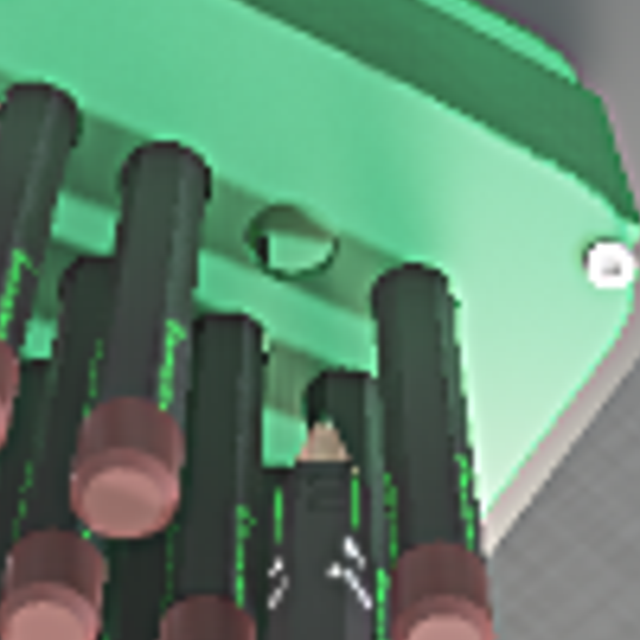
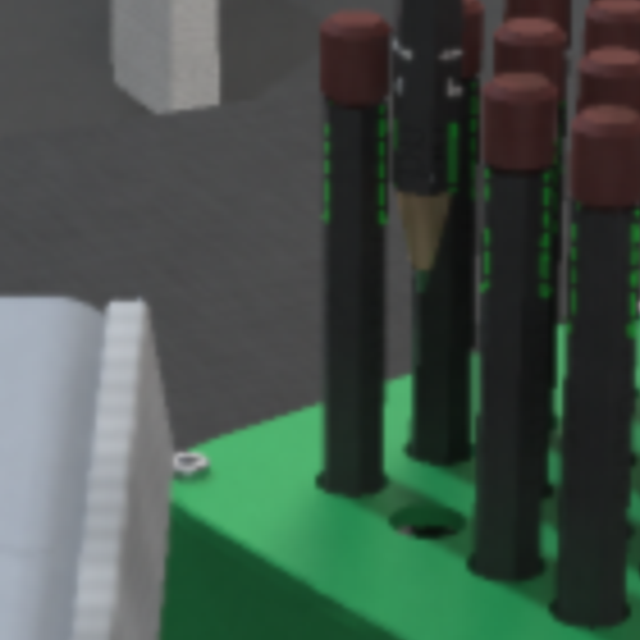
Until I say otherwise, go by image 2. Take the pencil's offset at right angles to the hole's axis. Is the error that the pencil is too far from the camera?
Yes
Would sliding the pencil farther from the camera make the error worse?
Yes
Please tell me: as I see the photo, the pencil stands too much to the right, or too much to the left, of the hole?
Too much to the left
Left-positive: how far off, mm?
1.1 mm
